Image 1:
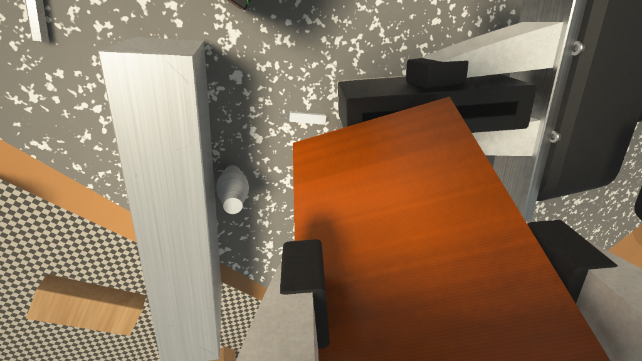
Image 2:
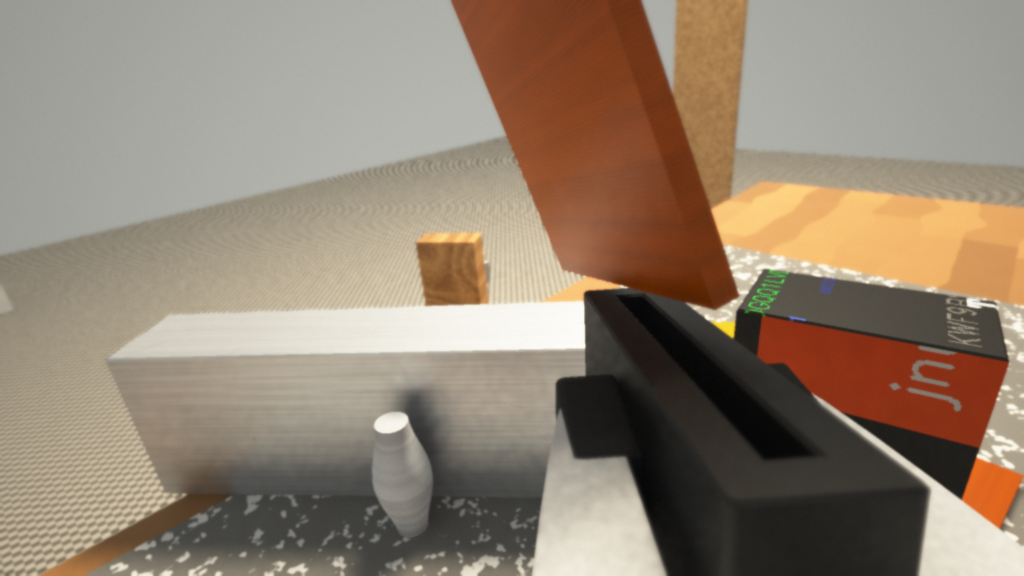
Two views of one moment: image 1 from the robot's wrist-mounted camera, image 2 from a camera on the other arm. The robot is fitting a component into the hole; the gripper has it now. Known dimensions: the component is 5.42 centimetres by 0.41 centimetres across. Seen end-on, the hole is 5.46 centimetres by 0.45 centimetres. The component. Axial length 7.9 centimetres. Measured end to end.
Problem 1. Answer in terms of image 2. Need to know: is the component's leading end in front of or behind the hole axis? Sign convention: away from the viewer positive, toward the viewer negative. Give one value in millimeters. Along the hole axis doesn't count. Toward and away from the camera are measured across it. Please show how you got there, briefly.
Image 2: leading end at (627, 280), hole at (681, 345)
Image 1: leading end at (369, 124), hole at (440, 114)
Let g be the gap along the axis, d the offset away from image 2's camera, and s the offset to the right in image 2
s ≈ -7.9 mm
In image 2 it looks 11.0 mm out along the axis: 0.94 g + 0.34 d + 0.02 s = 11.0
In image 1 it looks -16.5 mm out along the axis: 0.45 g - 0.83 d - 0.32 s = -16.5
Solving: g = 3.0 mm, d = 24.5 mm
=> 24.5
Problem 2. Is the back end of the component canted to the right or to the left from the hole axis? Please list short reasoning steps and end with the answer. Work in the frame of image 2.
Leading end at (627, 280)
30 mm back along its center line: (565, 117)
If it were straight, that would be at (626, 102)
The difference has a component of 60.2 px to the left
At about 6.14 px/mm, that's 60.2 / 6.14 = 9.8 mm
Its back end leans asin(9.8 / 30) = 19° that way, so its leading end points to the right
=> left
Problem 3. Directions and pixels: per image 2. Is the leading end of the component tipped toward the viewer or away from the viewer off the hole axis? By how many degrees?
6° away
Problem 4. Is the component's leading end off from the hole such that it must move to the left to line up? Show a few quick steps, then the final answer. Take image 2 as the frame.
Leading end at (627, 280), hole at (681, 345)
Gap along the axis ≈ 3.1 mm
Pushed straight in, it lands at (627, 297)
Its miss has a component of 52.7 px to the left
Scale that way ≈ 6.64 px/mm
Offset = 52.7 / 6.64 = 7.9 mm
=> no
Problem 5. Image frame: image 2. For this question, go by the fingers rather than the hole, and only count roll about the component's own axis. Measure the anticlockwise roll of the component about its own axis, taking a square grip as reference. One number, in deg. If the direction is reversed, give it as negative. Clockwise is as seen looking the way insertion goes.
15
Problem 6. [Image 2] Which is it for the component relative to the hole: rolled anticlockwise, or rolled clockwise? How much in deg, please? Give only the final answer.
15° anticlockwise
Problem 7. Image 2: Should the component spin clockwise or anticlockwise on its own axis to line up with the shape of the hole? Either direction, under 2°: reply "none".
clockwise
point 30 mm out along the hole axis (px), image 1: (481, 143)
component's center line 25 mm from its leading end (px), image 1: (383, 176)
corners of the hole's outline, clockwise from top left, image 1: (363, 113), (518, 102), (516, 114), (363, 126)
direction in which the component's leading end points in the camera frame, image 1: [-0.07, -0.72, 0.69]
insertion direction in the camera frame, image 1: [-0.05, -0.44, 0.90]
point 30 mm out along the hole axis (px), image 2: (685, 107)
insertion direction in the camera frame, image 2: [0.06, 0.97, 0.23]
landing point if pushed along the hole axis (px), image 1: (367, 122)
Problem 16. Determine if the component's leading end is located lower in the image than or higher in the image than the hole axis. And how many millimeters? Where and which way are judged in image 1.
2.5 mm lower
